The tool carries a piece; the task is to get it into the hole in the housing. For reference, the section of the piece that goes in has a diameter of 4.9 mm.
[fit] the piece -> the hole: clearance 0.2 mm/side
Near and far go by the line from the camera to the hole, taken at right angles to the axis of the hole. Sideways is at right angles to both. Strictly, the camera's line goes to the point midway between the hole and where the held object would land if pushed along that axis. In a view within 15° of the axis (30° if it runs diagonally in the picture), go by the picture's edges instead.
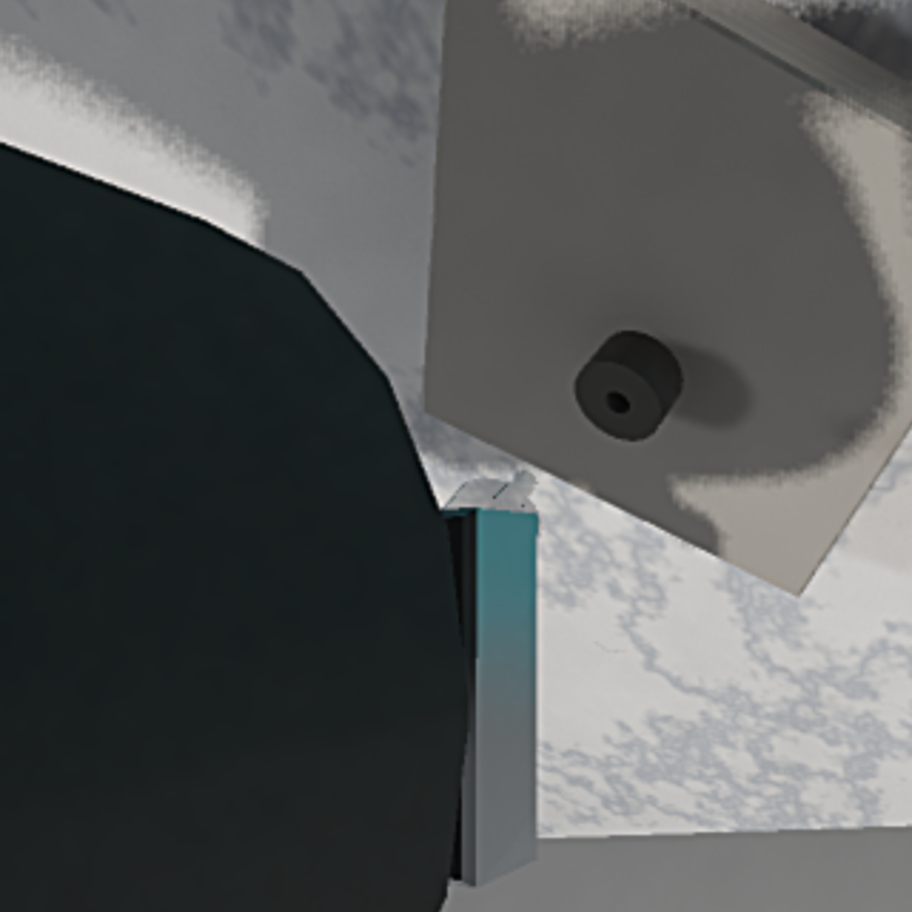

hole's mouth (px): [617, 402]
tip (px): [526, 479]
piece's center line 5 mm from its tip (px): [514, 494]
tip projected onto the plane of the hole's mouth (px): [592, 395]
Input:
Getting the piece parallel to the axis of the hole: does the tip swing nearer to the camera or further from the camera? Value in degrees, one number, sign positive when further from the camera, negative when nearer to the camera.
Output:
-10
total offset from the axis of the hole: 5 mm
